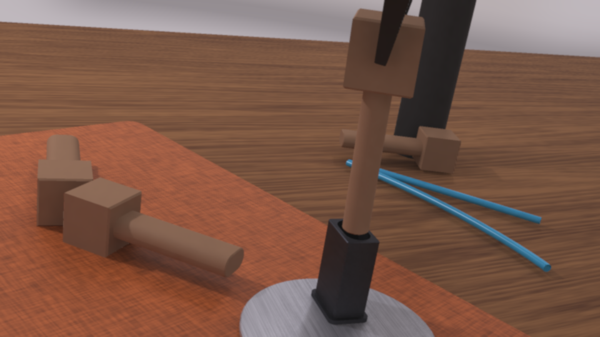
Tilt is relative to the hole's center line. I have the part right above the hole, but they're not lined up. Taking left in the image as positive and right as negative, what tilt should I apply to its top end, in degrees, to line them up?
-2°
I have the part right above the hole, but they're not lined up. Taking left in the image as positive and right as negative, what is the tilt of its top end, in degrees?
2°
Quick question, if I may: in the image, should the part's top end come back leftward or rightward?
It should come back 2° rightward.
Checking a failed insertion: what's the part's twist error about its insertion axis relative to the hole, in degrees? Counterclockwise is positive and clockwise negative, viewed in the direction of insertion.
-28°
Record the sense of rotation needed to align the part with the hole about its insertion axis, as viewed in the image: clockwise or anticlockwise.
anticlockwise
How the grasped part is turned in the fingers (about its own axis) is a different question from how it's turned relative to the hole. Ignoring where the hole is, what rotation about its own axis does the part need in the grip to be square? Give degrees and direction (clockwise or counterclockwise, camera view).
5° clockwise
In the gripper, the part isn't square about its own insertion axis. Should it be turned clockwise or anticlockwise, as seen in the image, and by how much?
clockwise, 5°
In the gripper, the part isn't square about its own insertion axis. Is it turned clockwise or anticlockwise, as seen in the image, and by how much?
anticlockwise, 5°
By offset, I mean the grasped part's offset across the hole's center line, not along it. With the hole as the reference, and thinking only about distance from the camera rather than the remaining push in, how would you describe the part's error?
Closer to the camera than the target
